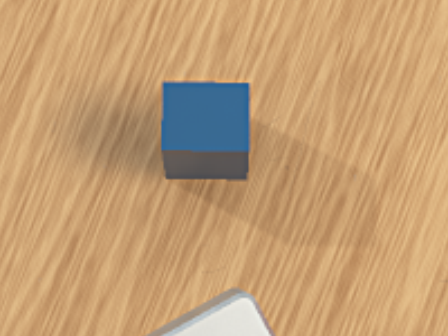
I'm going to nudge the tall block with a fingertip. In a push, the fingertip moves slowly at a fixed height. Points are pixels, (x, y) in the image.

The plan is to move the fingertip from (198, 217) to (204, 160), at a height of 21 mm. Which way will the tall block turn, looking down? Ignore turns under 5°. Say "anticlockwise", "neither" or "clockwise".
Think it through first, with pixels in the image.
In the image, it goes mostly up.
The center of mass is at (206, 132). Projected to the push's height, it's at (206, 137).
The push's line passes through the center of mass.
Pushing up, through the center of mass, slides it with almost no turn.
Answer: neither
